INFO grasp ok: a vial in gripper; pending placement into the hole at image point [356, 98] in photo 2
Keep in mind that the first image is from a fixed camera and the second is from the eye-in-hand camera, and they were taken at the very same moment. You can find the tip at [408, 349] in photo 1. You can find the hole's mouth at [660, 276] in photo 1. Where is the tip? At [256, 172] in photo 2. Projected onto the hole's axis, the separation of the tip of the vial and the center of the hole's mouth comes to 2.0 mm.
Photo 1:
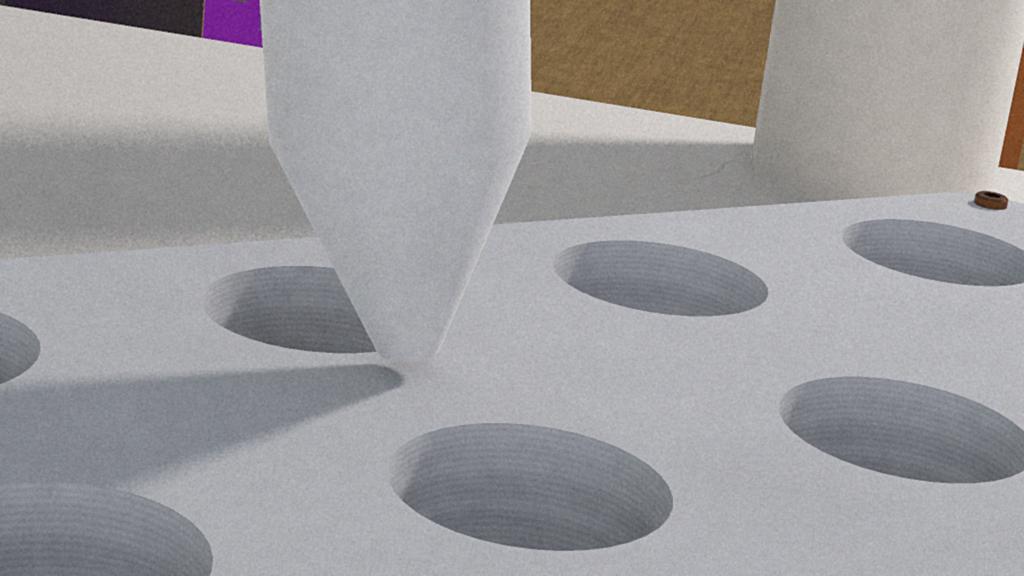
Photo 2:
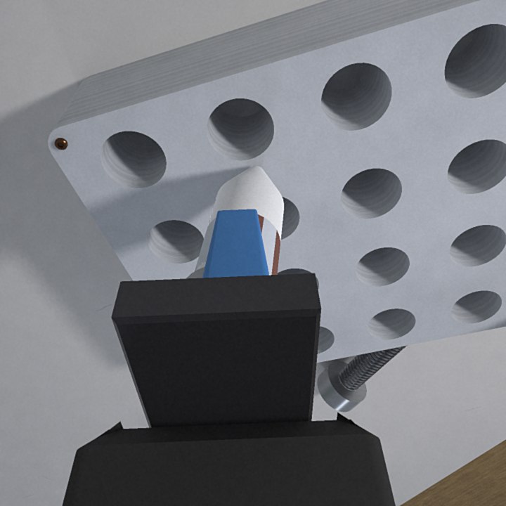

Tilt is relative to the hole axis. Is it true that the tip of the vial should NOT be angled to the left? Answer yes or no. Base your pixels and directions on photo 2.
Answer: no
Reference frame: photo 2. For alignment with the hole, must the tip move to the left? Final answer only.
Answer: no
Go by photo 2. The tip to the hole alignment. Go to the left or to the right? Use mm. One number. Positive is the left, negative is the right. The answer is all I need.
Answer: -38
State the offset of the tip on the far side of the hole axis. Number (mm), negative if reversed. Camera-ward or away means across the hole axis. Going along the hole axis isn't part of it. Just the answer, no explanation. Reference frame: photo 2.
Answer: 17
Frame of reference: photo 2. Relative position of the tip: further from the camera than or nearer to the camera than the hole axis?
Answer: further
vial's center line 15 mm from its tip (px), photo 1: [402, 190]
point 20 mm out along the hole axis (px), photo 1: [687, 94]
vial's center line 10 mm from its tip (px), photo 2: [253, 187]
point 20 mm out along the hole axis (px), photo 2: [368, 126]
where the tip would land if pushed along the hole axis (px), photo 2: [255, 169]
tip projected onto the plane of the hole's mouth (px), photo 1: [406, 370]
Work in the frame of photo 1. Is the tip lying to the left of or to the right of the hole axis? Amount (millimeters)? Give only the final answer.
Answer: left, 23 mm
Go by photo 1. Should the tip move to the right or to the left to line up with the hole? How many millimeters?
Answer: right, 23 mm
